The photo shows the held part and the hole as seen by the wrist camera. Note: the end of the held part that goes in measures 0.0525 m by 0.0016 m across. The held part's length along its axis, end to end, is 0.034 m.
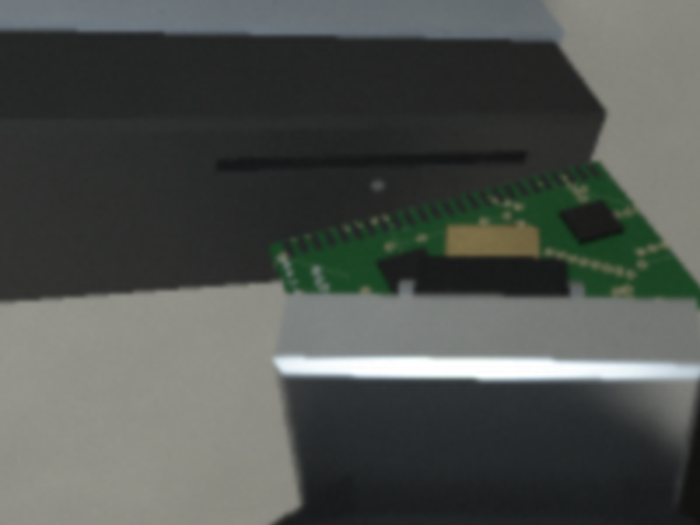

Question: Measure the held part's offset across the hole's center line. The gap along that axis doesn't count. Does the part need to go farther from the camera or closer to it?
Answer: Farther from the camera, by 4.9 mm.
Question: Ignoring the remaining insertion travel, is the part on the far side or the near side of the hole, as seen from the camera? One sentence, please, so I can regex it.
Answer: It is on the near side.
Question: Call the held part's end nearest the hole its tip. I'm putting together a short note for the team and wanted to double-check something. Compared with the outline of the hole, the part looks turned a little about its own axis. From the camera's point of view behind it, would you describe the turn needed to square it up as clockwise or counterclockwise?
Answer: Clockwise
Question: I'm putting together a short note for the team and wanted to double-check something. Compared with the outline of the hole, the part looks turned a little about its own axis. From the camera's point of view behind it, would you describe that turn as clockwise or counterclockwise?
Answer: Counterclockwise
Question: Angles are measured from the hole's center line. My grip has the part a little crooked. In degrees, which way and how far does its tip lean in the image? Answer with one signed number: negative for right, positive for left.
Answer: 3°
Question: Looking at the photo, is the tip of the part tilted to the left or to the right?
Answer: To the left.
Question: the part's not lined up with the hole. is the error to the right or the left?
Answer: to the right
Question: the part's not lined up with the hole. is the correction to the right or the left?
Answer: to the left
